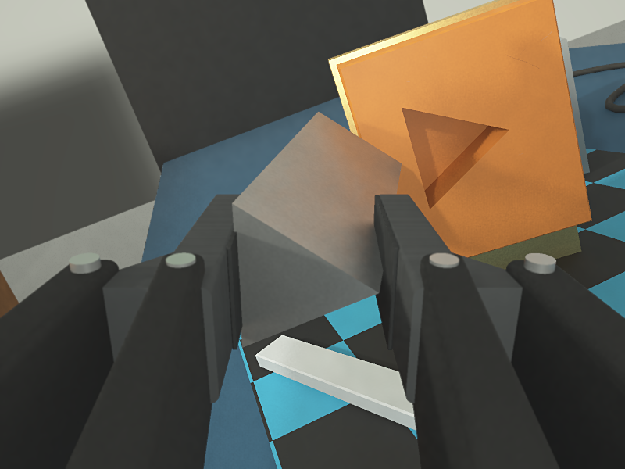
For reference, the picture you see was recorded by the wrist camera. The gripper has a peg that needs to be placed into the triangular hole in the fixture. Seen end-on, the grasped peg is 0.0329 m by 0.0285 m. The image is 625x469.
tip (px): (345, 160)
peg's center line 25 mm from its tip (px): (334, 183)
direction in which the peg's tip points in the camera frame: [0.20, -0.40, 0.90]
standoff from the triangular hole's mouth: 5.3 mm
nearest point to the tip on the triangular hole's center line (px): (450, 153)
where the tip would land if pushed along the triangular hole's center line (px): (345, 157)

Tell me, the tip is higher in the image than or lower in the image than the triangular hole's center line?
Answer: lower

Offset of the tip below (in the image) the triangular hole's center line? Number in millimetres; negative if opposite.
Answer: 2.7

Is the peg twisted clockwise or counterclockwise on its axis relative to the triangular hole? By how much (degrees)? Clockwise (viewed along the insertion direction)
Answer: clockwise, 19°

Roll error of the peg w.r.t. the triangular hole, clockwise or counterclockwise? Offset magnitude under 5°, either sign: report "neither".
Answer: clockwise

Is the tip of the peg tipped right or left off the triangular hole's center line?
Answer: right

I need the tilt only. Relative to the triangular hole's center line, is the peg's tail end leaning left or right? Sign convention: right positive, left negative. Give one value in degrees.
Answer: -11

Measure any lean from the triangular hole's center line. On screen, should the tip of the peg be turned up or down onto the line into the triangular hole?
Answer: down

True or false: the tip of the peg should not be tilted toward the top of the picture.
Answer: True

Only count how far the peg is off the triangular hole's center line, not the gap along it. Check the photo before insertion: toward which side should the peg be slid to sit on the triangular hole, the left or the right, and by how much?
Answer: The right, 35.4 mm

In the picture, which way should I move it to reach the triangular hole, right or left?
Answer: right
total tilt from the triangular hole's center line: 12°
